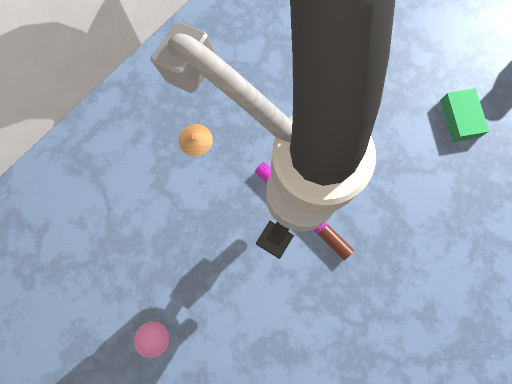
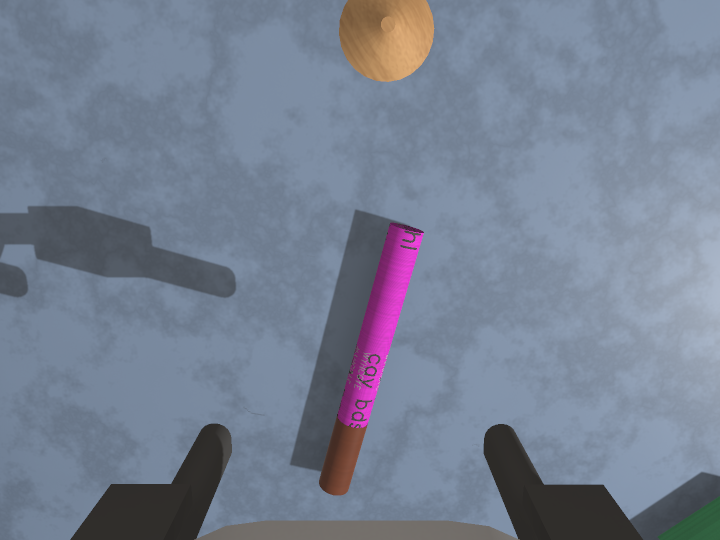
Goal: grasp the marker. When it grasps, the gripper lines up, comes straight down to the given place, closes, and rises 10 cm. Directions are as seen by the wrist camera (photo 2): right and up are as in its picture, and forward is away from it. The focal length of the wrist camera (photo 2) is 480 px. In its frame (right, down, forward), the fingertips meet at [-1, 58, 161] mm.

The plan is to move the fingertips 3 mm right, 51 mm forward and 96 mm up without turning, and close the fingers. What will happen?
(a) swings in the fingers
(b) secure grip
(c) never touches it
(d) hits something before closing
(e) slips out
c

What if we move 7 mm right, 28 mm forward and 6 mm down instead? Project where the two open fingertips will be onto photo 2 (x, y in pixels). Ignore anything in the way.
[268, 431] and [482, 432]

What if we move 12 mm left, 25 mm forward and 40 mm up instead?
[219, 316] and [436, 316]

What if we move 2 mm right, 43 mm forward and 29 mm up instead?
[264, 337] and [463, 337]

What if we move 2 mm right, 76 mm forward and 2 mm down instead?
[277, 390] and [448, 391]

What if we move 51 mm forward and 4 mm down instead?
[262, 410] and [453, 410]

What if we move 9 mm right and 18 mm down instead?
[258, 495] and [509, 495]

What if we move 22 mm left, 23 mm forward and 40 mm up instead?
[191, 315] and [411, 315]

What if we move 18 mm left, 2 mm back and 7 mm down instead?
[175, 466] and [429, 466]
